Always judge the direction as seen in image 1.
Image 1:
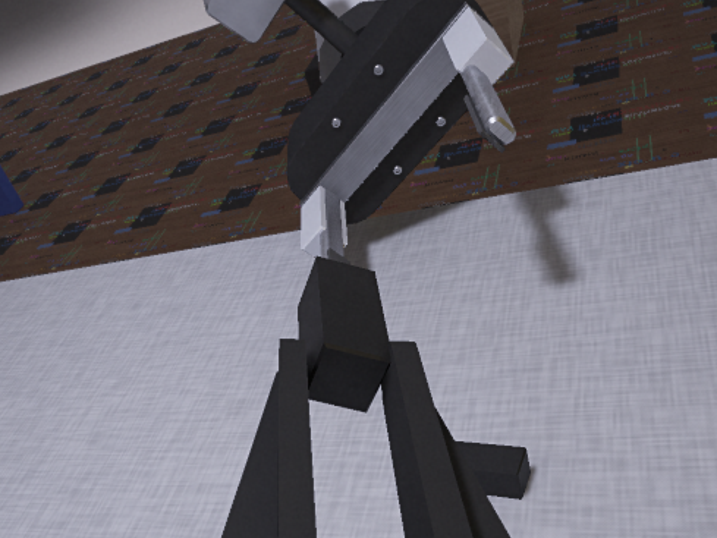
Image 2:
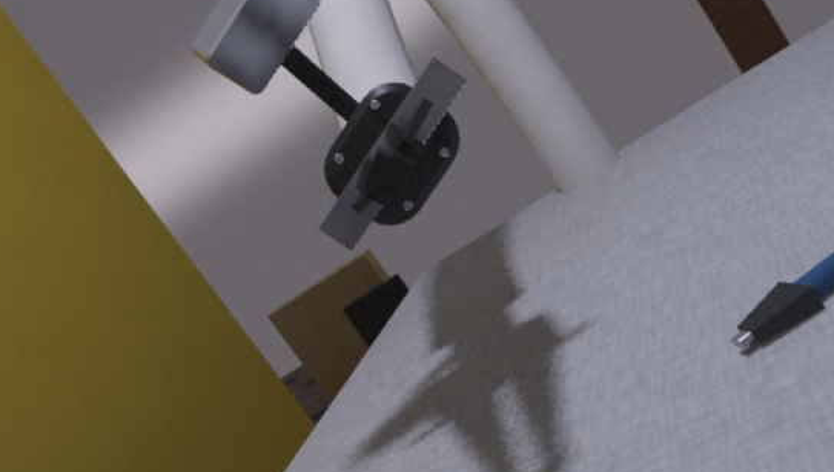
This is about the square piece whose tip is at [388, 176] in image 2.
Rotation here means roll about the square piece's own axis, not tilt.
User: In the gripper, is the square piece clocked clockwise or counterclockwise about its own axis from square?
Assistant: clockwise
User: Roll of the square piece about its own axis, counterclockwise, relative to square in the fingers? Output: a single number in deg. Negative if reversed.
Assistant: -15.0
